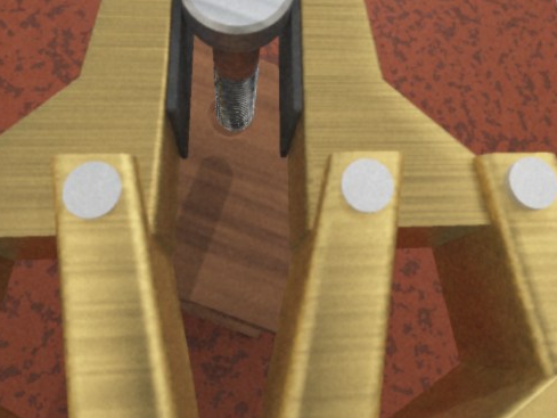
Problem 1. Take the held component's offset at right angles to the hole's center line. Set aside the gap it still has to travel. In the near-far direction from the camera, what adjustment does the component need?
Move it farther from the camera.
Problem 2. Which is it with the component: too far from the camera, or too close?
Too close to the camera, 1.4 mm.
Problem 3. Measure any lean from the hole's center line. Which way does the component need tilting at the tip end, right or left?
Left
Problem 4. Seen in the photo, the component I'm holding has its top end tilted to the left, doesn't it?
Yes
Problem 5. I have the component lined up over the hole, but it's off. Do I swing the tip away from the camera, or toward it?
Toward the camera.
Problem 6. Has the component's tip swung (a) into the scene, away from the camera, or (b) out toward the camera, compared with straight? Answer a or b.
a
